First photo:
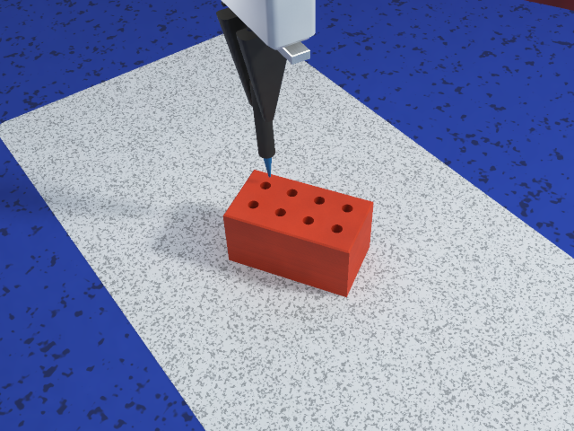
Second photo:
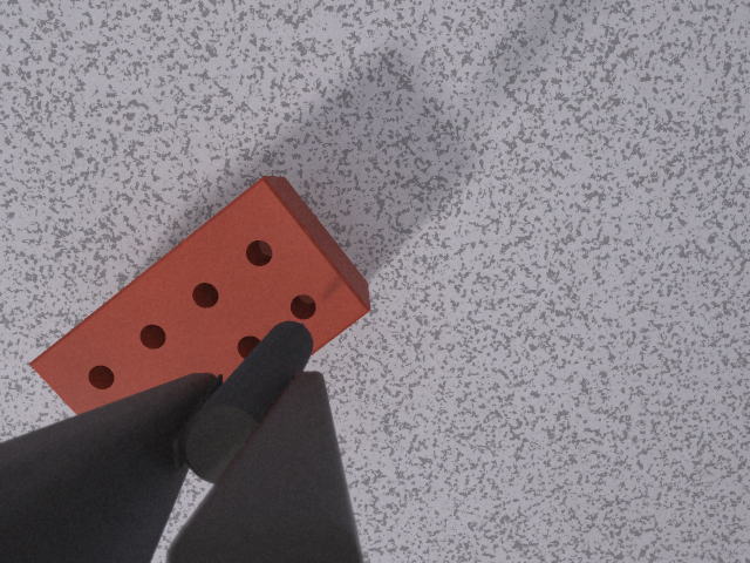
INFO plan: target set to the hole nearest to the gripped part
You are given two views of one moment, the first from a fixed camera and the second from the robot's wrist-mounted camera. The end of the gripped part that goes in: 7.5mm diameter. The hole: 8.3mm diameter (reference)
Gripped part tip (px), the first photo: [269, 176]
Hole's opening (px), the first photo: [265, 185]
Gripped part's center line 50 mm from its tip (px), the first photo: [264, 127]
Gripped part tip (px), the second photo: [302, 325]
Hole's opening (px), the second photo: [303, 307]
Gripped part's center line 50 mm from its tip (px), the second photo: [272, 369]
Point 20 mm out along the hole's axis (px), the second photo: [296, 322]
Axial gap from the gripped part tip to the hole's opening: 7 mm
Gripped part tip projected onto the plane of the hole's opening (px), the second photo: [304, 319]
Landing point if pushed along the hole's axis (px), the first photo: [270, 183]
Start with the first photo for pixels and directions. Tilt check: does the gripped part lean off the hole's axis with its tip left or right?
Right
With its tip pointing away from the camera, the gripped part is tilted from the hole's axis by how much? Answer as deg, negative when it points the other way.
3.2
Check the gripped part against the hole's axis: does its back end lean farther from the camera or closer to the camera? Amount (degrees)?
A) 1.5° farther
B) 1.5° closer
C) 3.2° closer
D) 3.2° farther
C
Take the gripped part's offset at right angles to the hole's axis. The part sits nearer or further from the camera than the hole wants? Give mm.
Further, 2 mm.
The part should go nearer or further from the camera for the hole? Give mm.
Nearer, 2 mm.
